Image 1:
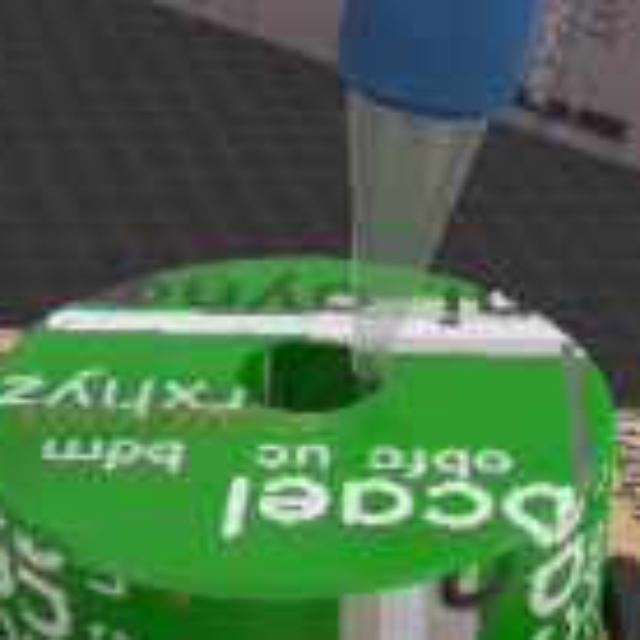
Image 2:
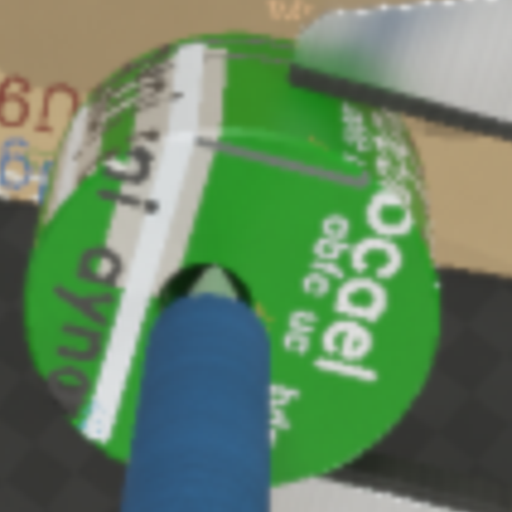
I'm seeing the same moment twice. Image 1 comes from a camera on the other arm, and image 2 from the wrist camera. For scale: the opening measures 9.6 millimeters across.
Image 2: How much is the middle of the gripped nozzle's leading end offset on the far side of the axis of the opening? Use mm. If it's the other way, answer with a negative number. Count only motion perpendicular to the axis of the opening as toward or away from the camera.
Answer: -3.7

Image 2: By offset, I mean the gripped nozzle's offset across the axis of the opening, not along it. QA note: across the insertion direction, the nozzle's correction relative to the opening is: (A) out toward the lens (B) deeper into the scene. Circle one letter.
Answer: B

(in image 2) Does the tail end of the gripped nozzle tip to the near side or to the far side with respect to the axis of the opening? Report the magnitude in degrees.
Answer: 9.9 degrees to the near side

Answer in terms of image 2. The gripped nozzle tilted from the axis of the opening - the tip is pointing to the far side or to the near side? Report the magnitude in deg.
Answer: 9.9 degrees to the far side

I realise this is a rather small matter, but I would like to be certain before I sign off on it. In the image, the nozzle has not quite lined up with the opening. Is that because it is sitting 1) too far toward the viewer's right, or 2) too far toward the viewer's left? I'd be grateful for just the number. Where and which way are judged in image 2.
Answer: 1

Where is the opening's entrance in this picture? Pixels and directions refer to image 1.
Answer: (309, 375)

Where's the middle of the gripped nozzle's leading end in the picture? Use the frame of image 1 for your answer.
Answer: (367, 372)

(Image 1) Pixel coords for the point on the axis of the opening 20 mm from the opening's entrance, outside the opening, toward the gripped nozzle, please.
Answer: (304, 85)

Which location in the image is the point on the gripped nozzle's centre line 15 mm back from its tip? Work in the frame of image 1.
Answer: (408, 159)

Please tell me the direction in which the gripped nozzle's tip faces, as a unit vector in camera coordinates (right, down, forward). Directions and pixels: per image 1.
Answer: [-0.16, 0.87, 0.46]

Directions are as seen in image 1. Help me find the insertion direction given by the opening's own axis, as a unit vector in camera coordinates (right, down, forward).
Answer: [0.01, 0.87, 0.50]

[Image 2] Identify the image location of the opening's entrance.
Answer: (204, 305)

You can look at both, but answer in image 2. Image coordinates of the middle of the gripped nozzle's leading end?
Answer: (214, 275)

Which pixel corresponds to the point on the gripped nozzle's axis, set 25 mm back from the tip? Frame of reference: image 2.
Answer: (207, 372)

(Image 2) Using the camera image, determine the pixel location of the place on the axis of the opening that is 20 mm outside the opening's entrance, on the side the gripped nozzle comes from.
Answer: (196, 417)

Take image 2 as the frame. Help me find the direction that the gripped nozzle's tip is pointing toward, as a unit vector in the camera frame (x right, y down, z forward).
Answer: [0.04, -0.41, 0.91]

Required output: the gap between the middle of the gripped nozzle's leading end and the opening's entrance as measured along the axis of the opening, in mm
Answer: 0.3

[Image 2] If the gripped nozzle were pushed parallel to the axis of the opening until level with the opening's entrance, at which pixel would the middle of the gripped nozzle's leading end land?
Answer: (214, 273)

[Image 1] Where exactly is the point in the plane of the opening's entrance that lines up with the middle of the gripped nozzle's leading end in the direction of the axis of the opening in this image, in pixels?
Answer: (367, 376)

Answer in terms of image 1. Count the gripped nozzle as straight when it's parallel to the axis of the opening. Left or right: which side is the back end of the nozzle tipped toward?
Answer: Right
